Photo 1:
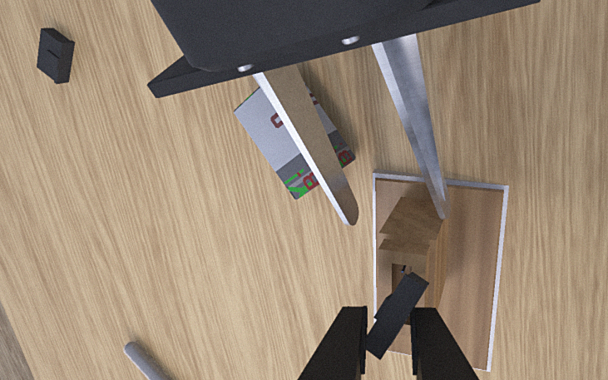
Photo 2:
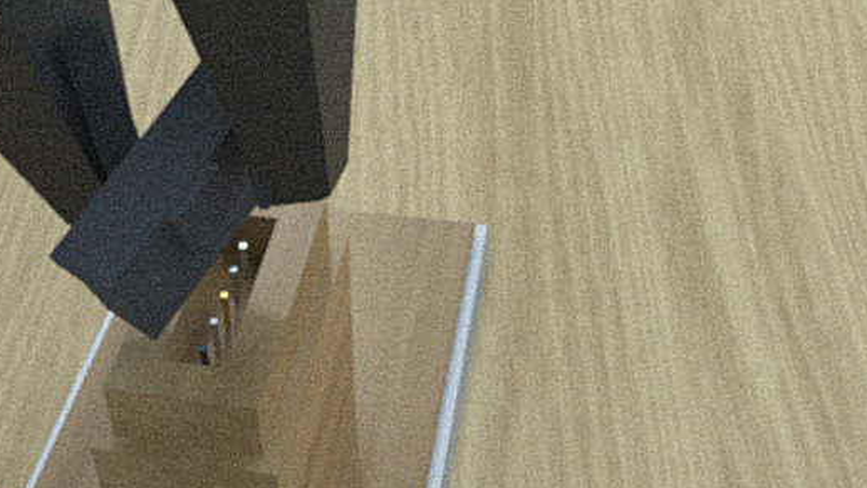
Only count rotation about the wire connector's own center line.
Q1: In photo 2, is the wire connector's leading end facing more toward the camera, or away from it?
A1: away
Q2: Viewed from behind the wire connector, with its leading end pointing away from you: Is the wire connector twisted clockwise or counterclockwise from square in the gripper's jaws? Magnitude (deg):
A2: clockwise, 32.1°
